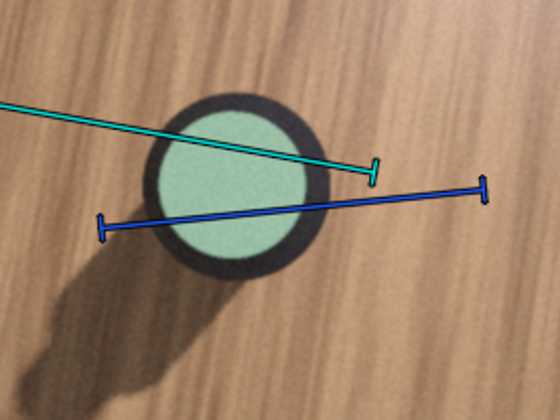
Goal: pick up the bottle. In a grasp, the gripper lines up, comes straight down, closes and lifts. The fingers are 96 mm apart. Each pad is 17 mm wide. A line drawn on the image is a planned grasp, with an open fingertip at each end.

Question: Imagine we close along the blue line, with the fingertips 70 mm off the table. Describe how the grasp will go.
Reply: It's held firmly, and lifts cleanly.
